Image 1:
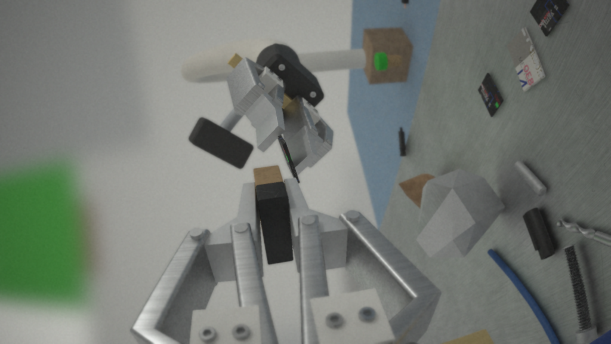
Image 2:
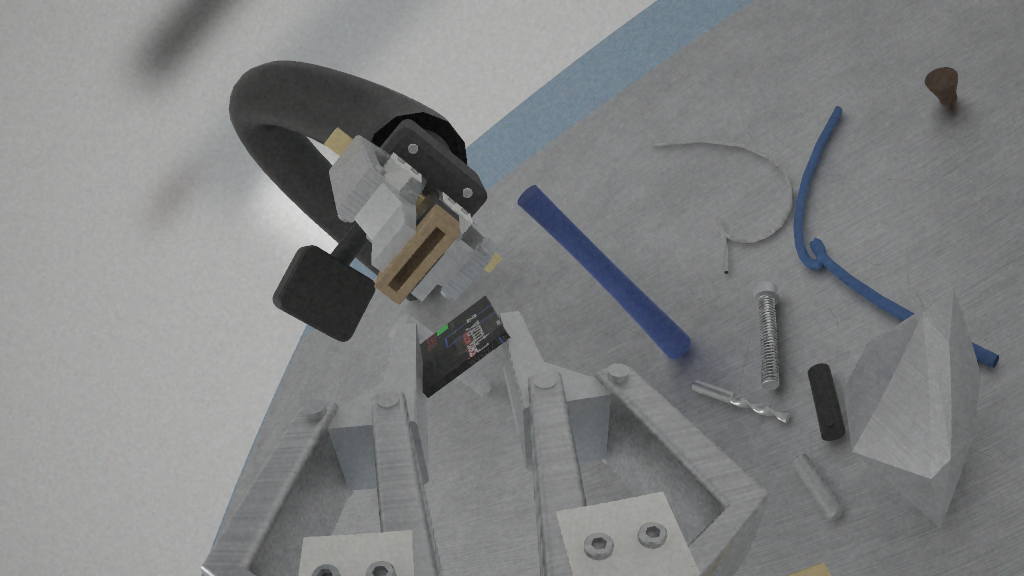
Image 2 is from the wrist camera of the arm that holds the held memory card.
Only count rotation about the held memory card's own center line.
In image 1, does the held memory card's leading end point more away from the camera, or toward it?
toward

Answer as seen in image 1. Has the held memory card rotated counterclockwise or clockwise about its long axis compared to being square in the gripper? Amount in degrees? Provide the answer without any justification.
clockwise, 30.5 degrees

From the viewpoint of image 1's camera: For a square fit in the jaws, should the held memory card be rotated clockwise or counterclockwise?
counterclockwise

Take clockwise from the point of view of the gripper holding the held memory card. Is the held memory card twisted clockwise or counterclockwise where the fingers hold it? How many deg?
counterclockwise, 30.5 degrees
